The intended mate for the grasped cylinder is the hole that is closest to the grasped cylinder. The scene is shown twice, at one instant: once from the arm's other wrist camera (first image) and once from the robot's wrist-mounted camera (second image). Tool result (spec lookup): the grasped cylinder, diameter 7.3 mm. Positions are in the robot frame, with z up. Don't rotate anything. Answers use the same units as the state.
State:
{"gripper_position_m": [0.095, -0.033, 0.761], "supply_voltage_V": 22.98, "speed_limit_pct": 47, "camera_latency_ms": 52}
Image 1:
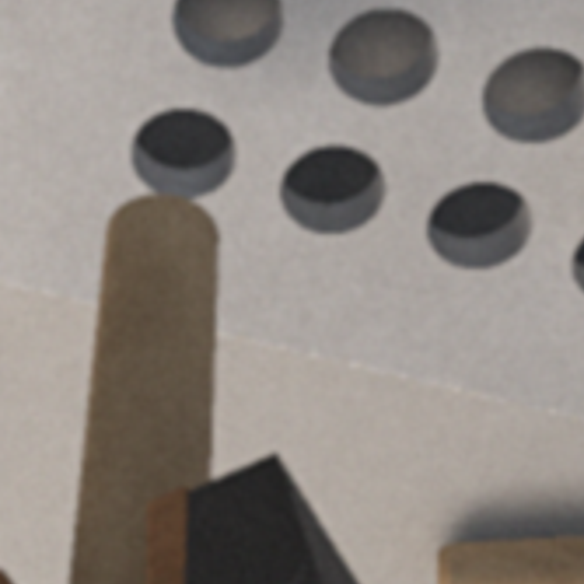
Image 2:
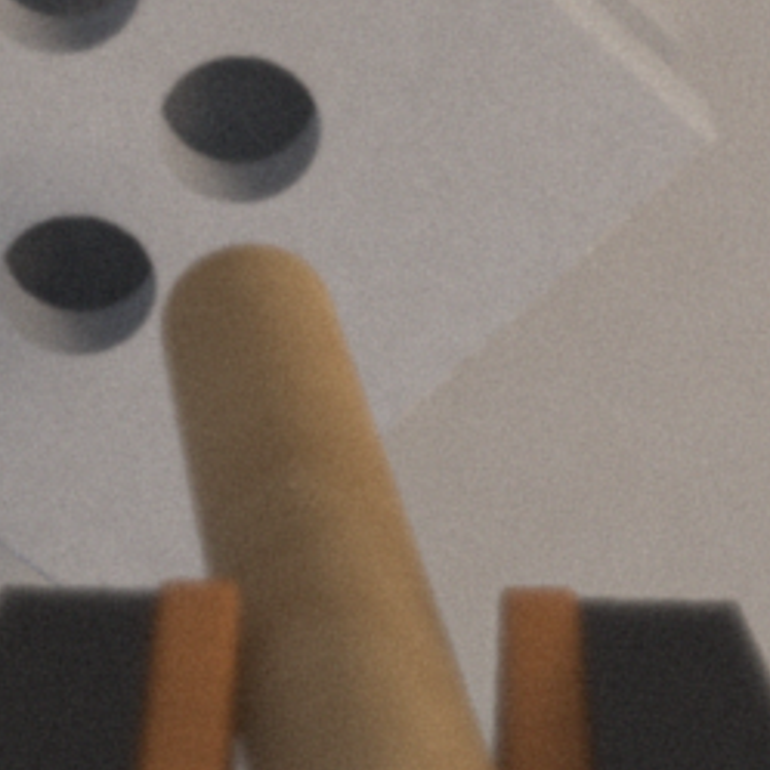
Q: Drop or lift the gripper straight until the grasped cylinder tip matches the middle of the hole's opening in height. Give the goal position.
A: [0.095, -0.033, 0.748]
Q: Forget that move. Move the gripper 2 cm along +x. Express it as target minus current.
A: [0.020, 0.000, 0.000]
